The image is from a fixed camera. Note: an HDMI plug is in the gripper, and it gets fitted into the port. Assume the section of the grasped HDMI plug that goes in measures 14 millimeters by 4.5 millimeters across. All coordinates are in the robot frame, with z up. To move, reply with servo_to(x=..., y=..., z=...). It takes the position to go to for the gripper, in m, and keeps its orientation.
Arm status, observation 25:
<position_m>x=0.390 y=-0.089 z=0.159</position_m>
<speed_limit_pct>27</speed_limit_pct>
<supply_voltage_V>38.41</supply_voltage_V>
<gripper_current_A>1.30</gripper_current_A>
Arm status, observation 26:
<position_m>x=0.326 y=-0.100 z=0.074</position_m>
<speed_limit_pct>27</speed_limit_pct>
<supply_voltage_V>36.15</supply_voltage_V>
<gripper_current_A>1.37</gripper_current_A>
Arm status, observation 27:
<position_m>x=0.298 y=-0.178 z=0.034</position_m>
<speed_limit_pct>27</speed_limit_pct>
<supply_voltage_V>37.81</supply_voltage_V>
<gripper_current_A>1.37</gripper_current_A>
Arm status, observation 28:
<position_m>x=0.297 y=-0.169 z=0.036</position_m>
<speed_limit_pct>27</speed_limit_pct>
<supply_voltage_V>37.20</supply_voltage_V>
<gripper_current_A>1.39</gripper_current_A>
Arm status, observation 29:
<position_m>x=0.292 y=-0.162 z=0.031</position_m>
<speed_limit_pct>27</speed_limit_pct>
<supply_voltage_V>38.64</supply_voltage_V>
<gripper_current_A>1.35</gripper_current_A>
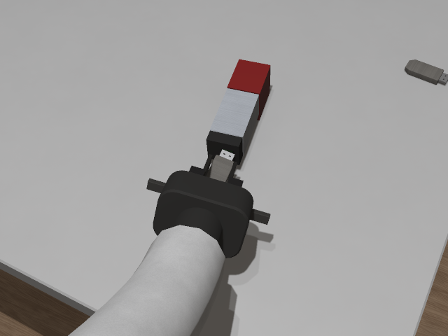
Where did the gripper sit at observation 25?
x=0.390 y=-0.089 z=0.159
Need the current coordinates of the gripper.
x=0.292 y=-0.162 z=0.031
